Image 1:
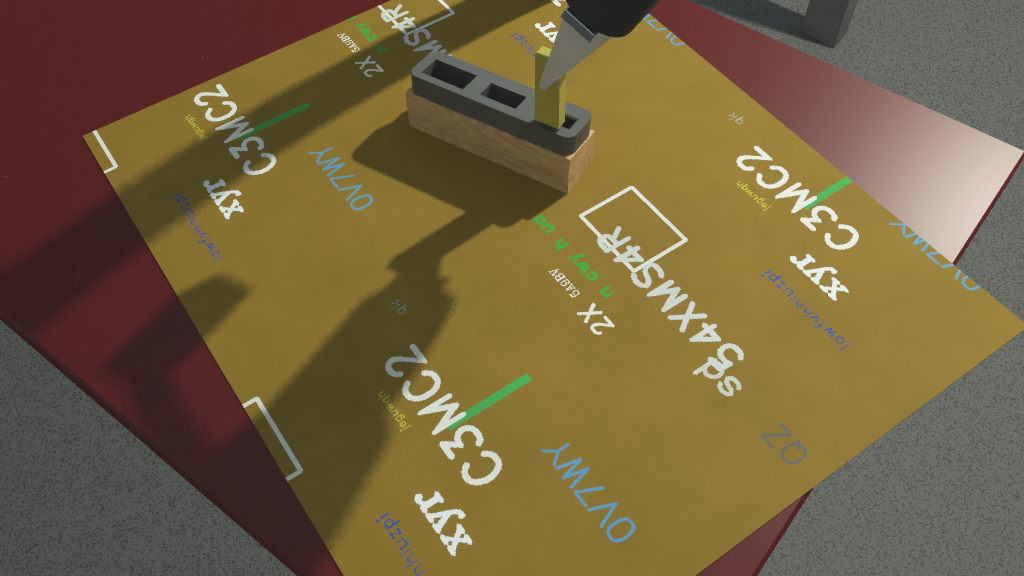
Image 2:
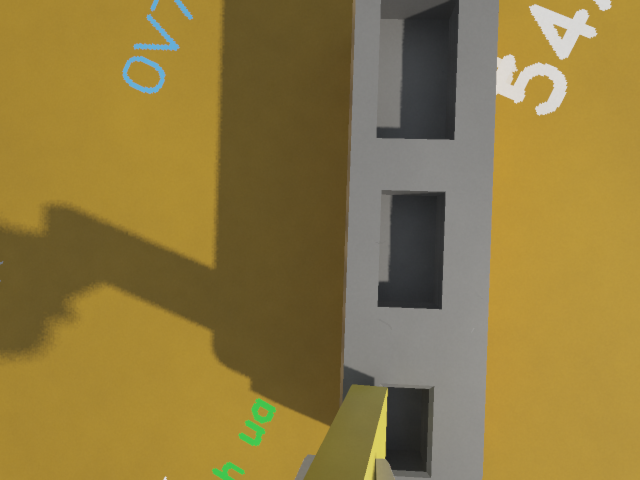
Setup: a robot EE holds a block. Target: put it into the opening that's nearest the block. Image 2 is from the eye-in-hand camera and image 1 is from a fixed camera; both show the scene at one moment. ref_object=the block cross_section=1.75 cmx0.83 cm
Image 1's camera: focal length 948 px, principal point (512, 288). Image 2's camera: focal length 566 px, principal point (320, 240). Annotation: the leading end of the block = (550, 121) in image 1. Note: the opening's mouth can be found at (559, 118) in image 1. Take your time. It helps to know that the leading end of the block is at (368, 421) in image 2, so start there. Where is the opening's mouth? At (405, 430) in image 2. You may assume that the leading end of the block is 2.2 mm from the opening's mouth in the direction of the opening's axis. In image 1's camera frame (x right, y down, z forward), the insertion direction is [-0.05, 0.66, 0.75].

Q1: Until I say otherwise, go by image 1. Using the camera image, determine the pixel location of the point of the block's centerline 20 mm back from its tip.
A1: (550, 98)
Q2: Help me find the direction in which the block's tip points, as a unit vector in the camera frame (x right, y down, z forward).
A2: [0.02, 0.58, 0.81]
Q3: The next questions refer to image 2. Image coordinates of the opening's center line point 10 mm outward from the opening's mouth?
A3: (409, 446)
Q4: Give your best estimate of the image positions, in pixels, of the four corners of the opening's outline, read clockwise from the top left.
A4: (383, 387), (429, 390), (426, 473), (381, 471)
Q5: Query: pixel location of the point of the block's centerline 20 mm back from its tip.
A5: (359, 452)
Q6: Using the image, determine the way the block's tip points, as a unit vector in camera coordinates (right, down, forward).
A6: [0.18, 0.01, 0.98]
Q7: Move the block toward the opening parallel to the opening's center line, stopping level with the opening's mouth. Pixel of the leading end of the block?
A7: (368, 418)
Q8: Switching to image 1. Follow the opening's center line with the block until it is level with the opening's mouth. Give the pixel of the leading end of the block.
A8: (549, 124)
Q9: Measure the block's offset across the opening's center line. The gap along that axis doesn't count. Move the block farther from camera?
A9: Yes
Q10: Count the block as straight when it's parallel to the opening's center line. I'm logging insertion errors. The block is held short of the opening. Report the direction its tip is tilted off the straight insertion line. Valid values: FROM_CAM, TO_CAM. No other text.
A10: FROM_CAM
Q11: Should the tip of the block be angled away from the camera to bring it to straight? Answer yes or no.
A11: no
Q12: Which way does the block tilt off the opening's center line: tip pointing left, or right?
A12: Right
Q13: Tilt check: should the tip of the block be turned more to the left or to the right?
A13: left
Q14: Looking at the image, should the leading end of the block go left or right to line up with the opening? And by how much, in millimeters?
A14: 6 mm right
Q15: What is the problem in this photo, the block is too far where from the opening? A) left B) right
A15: A
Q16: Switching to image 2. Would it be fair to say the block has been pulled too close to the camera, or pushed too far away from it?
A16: pulled
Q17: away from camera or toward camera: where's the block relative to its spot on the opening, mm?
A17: toward camera, 4 mm
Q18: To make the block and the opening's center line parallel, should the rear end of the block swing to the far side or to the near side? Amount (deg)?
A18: 2 degrees to the far side
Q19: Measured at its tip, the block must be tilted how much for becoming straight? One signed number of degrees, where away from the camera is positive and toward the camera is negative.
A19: -2°
